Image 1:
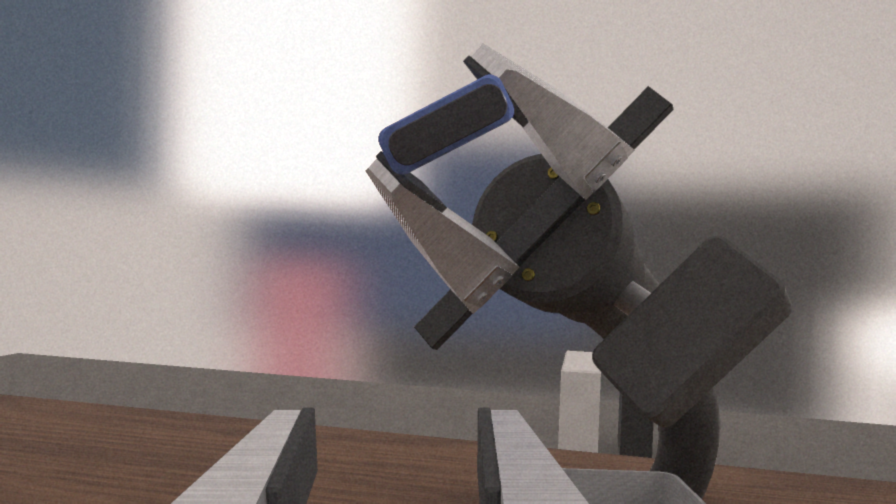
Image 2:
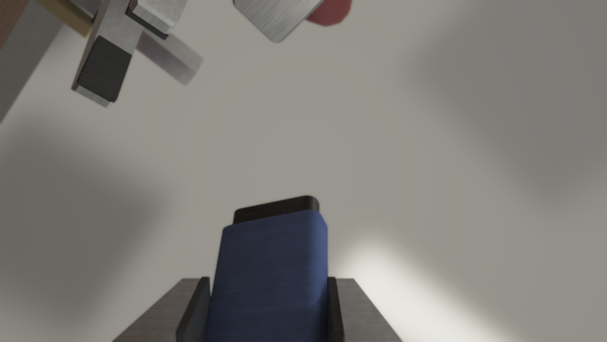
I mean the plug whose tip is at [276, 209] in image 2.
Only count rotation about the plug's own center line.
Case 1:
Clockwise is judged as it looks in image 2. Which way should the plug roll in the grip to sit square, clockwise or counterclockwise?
clockwise
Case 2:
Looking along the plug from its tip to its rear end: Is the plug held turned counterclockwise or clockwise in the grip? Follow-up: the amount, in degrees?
clockwise, 20°
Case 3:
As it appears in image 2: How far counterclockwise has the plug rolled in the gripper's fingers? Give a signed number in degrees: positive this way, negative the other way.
+20
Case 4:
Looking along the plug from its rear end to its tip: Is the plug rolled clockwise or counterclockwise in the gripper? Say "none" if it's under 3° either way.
counterclockwise
